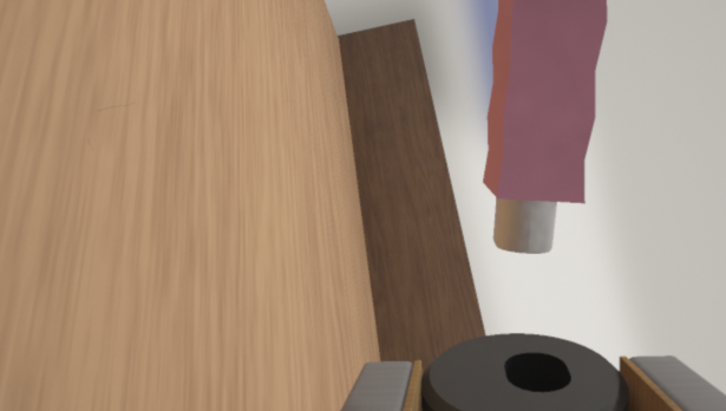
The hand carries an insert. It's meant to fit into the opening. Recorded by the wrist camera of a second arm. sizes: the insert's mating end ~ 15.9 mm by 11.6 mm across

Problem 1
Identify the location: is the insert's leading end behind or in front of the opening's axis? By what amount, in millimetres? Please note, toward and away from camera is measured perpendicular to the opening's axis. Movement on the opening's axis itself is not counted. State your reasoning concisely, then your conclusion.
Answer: Tip at [521, 245], opening at [536, 370]
Gap along the axis ≈ 27.4 mm
Pushed straight in, it lands at [519, 365]
Its miss has a component of 4.9 px away from the viewer
Scale that way ≈ 2.14 px/mm
Offset = 4.9 / 2.14 = 2.3 mm
Final answer: 2.3 mm behind
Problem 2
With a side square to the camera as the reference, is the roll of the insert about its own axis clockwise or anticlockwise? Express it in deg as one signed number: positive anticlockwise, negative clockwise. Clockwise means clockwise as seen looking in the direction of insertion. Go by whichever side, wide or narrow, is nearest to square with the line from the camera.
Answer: 10
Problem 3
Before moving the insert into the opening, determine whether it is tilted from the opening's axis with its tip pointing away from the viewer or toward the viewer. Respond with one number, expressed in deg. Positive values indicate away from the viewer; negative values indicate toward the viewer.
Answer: -4
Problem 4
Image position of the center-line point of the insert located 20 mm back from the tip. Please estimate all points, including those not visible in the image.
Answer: [530, 146]
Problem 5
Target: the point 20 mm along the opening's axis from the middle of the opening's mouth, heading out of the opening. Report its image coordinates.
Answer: [539, 283]
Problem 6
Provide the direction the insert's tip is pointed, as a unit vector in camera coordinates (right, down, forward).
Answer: [-0.06, 0.96, 0.26]
